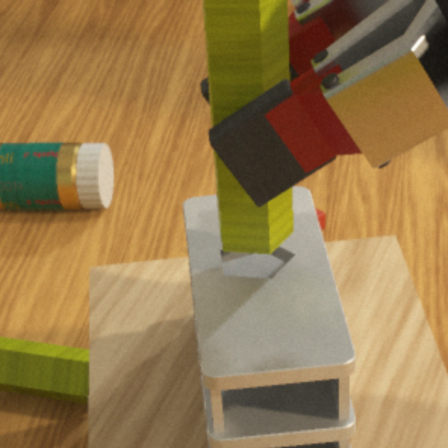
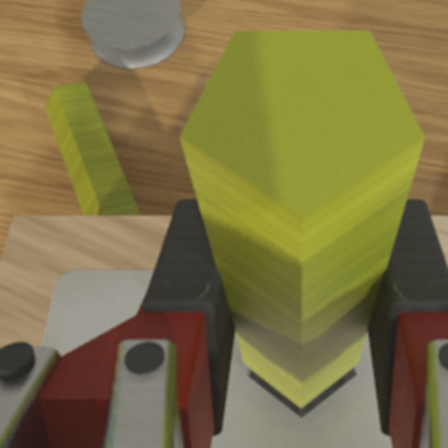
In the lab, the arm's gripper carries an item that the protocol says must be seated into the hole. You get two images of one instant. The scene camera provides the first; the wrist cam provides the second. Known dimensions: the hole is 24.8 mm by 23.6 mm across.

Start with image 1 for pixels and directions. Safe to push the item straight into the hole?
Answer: Yes. It's lined up and straight, so push it straight in.
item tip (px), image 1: (253, 235)
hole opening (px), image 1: (254, 258)
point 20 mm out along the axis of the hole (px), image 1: (251, 203)
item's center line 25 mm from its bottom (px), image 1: (249, 163)
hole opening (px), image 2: (301, 356)
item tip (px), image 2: (301, 345)
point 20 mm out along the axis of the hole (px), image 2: (301, 328)
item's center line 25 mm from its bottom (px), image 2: (301, 306)
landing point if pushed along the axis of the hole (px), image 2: (301, 355)
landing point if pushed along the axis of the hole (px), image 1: (254, 259)
